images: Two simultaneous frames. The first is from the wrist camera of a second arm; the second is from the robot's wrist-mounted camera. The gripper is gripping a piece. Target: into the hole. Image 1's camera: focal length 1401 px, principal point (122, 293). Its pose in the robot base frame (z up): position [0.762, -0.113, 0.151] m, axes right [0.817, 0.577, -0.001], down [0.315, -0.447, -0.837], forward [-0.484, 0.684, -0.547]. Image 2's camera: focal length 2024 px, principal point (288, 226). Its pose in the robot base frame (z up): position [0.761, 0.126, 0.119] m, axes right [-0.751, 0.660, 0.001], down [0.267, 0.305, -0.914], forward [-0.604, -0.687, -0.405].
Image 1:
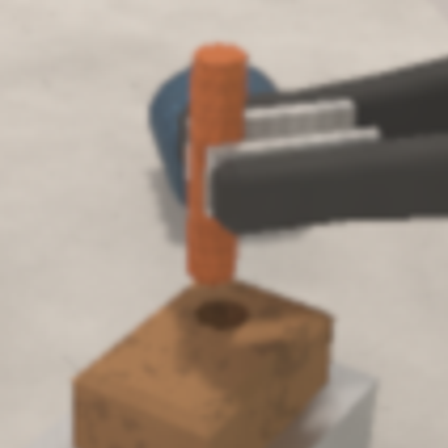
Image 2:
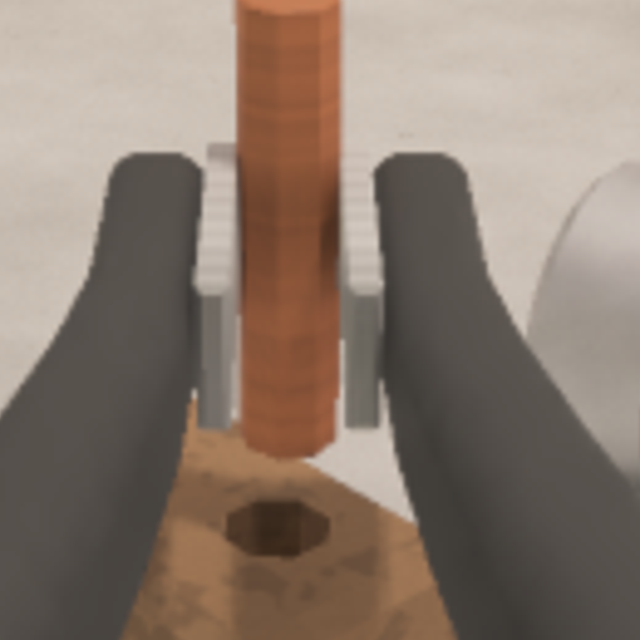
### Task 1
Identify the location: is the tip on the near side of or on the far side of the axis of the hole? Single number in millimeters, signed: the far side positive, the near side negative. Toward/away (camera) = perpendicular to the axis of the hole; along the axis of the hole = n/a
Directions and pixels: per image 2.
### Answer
1.7
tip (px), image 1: (211, 273)
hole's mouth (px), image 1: (222, 314)
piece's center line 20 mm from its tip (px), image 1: (216, 147)
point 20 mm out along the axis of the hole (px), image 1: (228, 192)
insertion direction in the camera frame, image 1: [0.00, 0.84, 0.55]
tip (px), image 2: (288, 437)
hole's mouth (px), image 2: (276, 527)
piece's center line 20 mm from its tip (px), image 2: (288, 184)
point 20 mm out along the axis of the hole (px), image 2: (275, 282)
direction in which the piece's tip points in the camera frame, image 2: [0.00, 0.91, 0.41]
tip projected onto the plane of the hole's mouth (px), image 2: (288, 515)
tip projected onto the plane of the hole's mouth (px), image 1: (209, 312)
